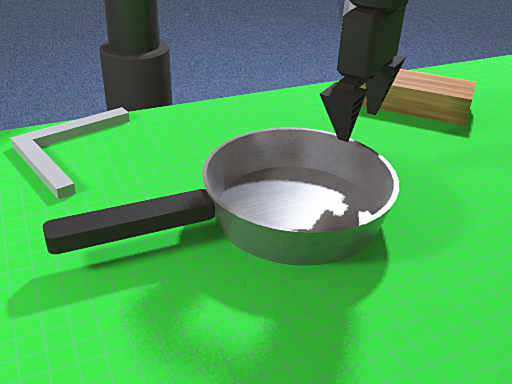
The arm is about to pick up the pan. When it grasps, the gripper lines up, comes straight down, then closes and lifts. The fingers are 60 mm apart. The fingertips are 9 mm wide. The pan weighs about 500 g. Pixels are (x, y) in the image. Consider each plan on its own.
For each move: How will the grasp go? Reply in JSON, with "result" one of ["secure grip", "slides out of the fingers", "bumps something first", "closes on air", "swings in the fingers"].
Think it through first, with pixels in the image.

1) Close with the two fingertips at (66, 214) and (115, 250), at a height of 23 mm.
Way in: clear.
The fingers overlap it by 10 mm from their tips.
Width at the pads: 29 mm
Once gripped, the pads press on it about 25° from head-on.
Weight: about 500 g
Center of mass: (287, 200), 155 mm horizontally from the middle of where it's gripped
That's more twist than the pads can resist.
Answer: {"result": "swings in the fingers"}

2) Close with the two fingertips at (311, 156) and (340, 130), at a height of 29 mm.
Way in: clear.
The fingers overlap it by 9 mm from their tips.
Width at the pads: 7 mm
Once gripped, the pads press on it about 10° from head-on.
Weight: about 500 g
Center of mass: (287, 200), 81 mm horizontally from the middle of where it's gripped
That's more twist than the pads can resist.
Answer: {"result": "swings in the fingers"}
